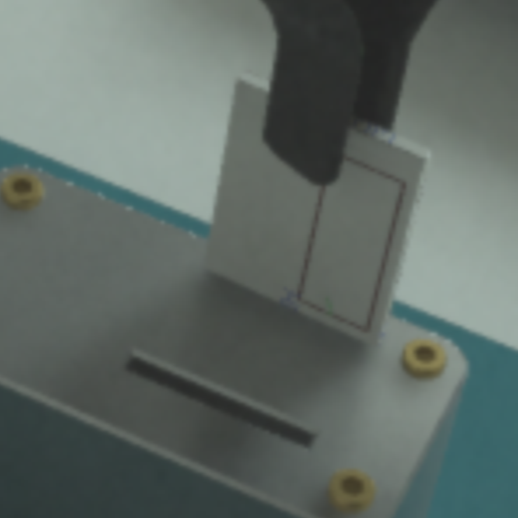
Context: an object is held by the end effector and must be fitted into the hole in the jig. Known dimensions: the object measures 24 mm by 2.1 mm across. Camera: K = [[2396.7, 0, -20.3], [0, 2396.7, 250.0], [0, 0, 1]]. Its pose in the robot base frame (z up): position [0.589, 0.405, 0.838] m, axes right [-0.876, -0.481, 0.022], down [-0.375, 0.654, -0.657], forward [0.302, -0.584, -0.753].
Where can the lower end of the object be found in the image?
[292, 302]
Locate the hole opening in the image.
[218, 398]
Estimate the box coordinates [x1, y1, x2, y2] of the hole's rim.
[124, 352, 315, 445]
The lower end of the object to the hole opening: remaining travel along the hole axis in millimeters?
1.0 mm
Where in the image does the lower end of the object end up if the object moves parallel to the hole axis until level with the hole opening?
[291, 307]
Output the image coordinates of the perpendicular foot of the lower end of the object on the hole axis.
[219, 393]
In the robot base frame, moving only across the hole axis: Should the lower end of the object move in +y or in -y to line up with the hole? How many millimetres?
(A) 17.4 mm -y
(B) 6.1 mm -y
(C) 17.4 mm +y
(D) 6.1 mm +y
C
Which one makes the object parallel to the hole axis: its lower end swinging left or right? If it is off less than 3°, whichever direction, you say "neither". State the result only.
neither
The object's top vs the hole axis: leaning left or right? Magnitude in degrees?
Right, 1°
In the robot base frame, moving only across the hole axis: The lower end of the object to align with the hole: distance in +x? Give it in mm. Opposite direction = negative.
1.9
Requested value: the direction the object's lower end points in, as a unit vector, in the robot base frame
[0.00, 0.06, -1.00]
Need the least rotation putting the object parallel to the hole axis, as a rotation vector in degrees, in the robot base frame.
[-3, 0, 0]
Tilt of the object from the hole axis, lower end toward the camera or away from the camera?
Toward
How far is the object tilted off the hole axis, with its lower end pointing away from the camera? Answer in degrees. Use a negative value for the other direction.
-3
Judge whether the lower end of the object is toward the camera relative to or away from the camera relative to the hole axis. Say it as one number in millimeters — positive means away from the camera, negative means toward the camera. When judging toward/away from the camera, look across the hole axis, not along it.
16.1
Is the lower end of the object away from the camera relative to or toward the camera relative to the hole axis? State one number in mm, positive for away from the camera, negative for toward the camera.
16.1
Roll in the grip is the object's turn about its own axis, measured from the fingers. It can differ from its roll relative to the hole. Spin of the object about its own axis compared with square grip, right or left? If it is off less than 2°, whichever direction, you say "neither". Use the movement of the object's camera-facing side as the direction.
Right
